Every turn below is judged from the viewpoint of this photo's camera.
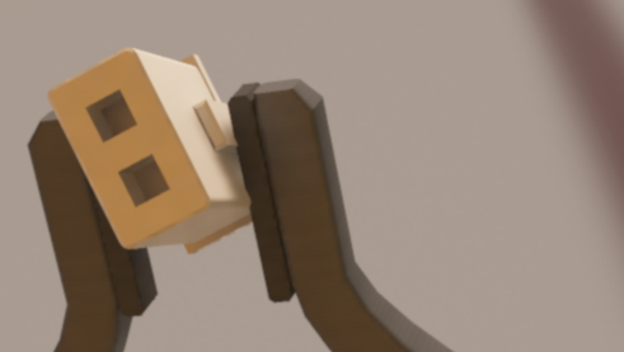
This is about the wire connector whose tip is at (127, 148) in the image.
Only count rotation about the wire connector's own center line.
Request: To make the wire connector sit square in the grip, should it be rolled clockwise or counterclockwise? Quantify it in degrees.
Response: 21 deg clockwise

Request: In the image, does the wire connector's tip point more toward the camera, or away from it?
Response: Toward

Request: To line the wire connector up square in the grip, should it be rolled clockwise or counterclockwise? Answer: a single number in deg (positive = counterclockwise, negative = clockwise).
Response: -21
